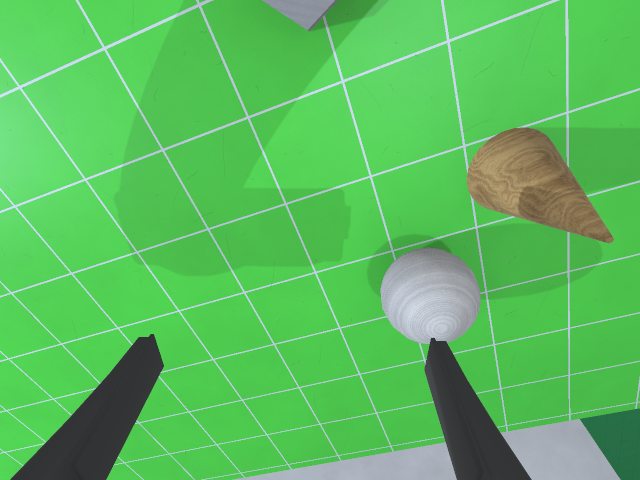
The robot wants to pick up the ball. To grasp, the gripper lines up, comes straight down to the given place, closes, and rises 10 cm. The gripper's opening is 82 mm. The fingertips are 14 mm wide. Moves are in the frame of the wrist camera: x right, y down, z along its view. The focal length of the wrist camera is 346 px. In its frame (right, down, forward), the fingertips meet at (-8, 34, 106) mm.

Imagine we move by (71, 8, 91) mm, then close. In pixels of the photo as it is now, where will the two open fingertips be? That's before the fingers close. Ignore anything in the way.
(357, 313) and (502, 315)

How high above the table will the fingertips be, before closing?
33 mm

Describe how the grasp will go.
It's held firmly, and lifts cleanly.
